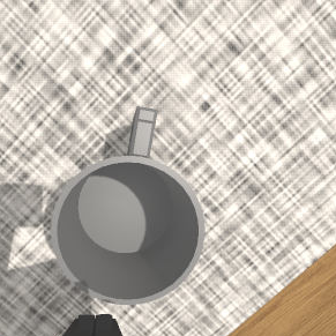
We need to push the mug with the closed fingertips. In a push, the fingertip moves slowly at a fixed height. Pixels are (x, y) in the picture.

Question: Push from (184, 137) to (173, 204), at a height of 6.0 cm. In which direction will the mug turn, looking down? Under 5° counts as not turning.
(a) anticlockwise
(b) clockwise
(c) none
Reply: b
